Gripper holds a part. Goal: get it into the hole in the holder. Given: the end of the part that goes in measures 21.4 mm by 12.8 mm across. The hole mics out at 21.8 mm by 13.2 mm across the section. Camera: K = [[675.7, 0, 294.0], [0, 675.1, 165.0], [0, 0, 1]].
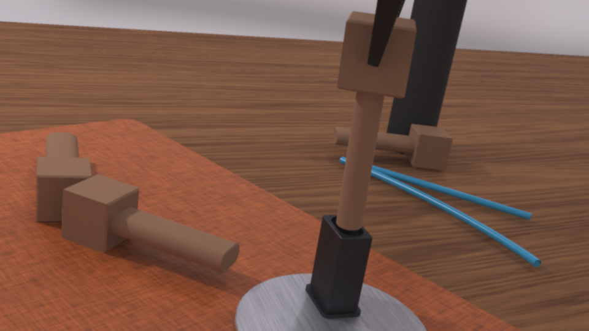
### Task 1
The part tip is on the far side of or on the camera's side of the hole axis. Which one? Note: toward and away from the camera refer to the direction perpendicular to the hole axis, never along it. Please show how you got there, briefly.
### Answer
Tip at [349, 221], hole at [347, 225]
Gap along the axis ≈ 4.4 mm
Pushed straight in, it lands at [348, 229]
Its miss has a component of 3.2 px towards the camera
Scale that way ≈ 0.84 px/mm
Offset = 3.2 / 0.84 = 3.8 mm
Answer: camera's side
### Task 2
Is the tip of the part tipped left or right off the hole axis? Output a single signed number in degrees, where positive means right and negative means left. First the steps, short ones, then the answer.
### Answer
Tip at [349, 221]
50 mm back along its center line: [365, 125]
If it were straight, that would be at [368, 126]
The difference has a component of 3.3 px left
At about 2.14 px/mm, that's 3.3 / 2.14 = 1.5 mm
Its upper end leans asin(1.5 / 50) = 2° that way, so its tip points right
Answer: 2
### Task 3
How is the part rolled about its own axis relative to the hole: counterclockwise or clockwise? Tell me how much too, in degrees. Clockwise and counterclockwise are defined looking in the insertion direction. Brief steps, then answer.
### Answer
Across its tip, its midline runs from [338, 219] to [361, 223]
Matched to the hole, that would run from [338, 221] to [360, 220]
So it's rolled about 28° clockwise
Answer: clockwise, 28°
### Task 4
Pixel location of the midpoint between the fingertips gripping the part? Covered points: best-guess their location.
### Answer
[379, 50]
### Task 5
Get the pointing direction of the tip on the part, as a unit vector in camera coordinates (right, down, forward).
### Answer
[-0.12, 0.93, 0.36]
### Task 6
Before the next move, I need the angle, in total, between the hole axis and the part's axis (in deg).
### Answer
2°
